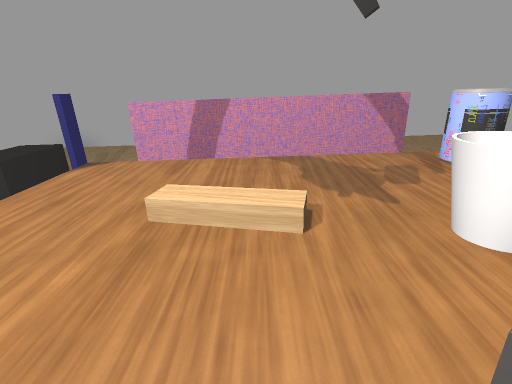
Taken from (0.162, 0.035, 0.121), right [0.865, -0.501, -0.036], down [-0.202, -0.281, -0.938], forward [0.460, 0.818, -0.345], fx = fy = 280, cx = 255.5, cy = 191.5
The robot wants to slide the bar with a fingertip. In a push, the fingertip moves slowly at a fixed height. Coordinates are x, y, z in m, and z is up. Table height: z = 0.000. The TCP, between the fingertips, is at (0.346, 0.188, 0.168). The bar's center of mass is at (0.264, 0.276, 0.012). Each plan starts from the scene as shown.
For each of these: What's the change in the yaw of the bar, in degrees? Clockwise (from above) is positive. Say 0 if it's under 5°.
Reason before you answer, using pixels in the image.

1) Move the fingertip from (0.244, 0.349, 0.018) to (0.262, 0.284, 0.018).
Center of mass: (227, 205)
Path: (185, 185) to (221, 198)
Looking along the push, its line passes 0.001 m left of the center of mass.
The fingertip meets that side 60° from head-on, so it slides along it, and the force ends up right of the center of mass.
That turns it counterclockwise.
Answer: -10

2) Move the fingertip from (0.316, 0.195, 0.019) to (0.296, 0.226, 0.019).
Center of mass: (227, 205)
Path: (323, 215) to (282, 209)
The line of the push goes through the center of mass.
That leaves almost no lever to turn it.
Answer: 0

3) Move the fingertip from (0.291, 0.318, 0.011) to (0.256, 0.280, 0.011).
Center of mass: (227, 205)
Path: (233, 190) to (218, 207)
Looking along the push, its line passes 0.009 m right of the center of mass.
Pushing on the right turns it counterclockwise.
Answer: -17

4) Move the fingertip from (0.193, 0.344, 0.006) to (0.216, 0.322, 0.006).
Center of mass: (227, 205)
Path: (141, 205) to (168, 207)
Looking along the push, its line passes 0.001 m left of the center of mass.
That leaves almost no lever to turn it.
Answer: 0

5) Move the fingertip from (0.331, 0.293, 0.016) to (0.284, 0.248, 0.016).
Center of mass: (227, 205)
Path: (273, 185) to (258, 207)
Looking along the push, its line passes 0.034 m left of the center of mass.
Pushing on the left turns it clockwise.
Answer: 21

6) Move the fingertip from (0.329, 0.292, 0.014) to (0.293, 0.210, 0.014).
Center of mass: (227, 205)
Path: (272, 187) to (289, 220)
Looking along the push, its line passes 0.053 m left of the center of mass.
Pushing on the left turns it clockwise.
Answer: 32
